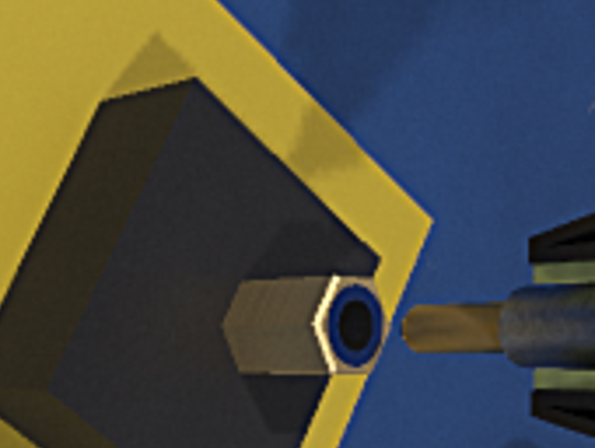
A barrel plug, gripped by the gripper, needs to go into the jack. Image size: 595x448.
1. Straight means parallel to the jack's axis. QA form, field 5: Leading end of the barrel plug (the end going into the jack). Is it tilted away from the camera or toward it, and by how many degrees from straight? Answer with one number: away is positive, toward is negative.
5°

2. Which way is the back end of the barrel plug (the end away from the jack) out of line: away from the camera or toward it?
Toward it

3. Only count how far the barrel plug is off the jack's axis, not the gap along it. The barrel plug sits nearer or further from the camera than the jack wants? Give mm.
Further, 3 mm.
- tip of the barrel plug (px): [413, 329]
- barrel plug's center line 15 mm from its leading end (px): [576, 326]
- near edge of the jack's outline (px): [338, 326]
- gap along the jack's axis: 4 mm
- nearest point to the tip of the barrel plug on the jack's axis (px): [397, 324]
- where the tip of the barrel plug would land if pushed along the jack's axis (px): [371, 330]
